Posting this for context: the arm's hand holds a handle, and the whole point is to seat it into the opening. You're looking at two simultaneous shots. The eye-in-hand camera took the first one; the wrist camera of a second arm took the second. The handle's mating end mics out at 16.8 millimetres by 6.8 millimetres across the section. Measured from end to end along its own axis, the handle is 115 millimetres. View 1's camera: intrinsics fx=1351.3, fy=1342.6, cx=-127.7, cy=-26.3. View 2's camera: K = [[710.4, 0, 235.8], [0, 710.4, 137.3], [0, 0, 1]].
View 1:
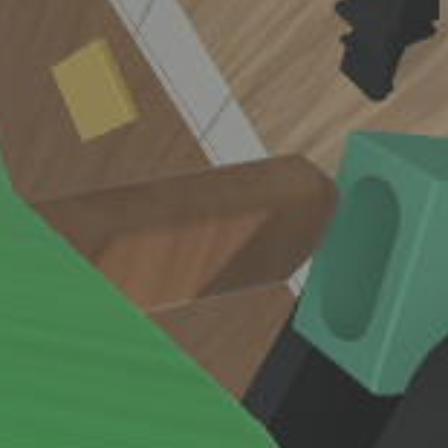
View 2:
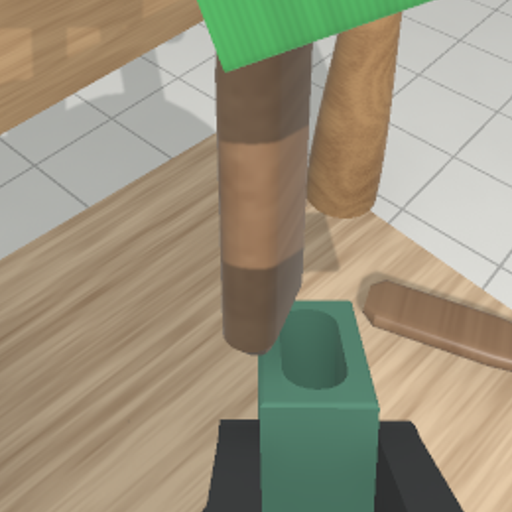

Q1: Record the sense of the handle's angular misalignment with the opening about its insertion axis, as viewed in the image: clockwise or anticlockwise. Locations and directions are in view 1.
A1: clockwise
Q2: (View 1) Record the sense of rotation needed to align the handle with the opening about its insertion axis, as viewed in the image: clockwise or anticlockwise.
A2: anticlockwise
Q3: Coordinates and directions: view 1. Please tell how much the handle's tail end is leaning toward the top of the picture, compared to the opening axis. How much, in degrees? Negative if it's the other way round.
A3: -12
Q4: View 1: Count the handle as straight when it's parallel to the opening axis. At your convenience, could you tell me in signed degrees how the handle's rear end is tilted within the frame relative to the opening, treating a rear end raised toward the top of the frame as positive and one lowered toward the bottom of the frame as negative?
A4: -12°
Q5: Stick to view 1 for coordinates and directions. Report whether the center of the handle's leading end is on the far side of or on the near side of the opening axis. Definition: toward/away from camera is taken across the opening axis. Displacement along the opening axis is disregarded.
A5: Far side
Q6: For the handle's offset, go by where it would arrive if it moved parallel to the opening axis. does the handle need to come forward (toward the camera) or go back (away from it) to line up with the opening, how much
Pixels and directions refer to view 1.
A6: forward, 5 mm
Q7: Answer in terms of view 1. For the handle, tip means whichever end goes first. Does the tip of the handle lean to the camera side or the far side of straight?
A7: It leans to the camera side, by 5°.
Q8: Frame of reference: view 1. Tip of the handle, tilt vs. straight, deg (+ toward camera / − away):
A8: 5°
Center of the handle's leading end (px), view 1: [318, 212]
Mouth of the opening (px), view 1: [358, 258]
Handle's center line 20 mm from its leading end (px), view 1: [153, 245]
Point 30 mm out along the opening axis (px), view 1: [109, 248]
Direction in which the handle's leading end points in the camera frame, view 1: [0.94, -0.11, 0.31]
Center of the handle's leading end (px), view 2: [263, 327]
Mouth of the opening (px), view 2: [311, 345]
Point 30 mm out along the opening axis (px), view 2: [317, 119]
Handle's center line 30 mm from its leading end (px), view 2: [265, 126]
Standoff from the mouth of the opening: 0.001 m
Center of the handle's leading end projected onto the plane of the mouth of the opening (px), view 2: [263, 335]
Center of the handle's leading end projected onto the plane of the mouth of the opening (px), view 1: [327, 213]
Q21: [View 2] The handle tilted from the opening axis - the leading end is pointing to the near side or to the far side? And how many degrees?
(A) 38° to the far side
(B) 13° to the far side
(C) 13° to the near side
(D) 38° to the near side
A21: B
